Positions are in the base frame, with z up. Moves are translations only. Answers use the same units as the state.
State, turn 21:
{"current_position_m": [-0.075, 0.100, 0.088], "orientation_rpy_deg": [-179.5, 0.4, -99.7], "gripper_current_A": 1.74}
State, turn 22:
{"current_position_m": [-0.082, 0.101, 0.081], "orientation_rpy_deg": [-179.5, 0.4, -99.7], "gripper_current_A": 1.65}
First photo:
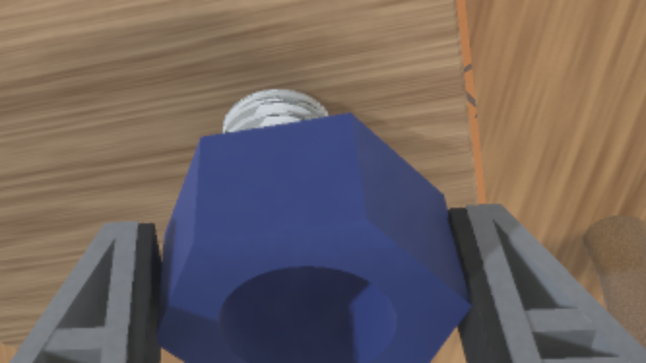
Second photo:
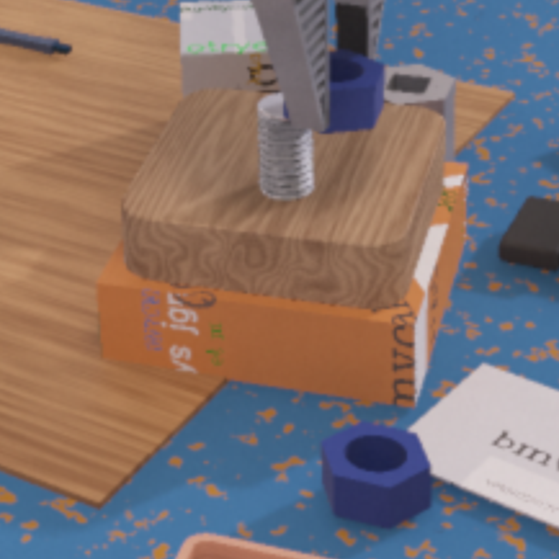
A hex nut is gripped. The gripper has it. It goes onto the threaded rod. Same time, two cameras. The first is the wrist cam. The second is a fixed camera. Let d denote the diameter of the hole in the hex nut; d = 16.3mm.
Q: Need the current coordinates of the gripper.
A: [-0.082, 0.101, 0.081]
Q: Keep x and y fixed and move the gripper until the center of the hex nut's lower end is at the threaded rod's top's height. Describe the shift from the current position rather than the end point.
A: [0.000, 0.000, -0.001]
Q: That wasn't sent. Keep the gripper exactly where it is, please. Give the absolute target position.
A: [-0.082, 0.101, 0.081]
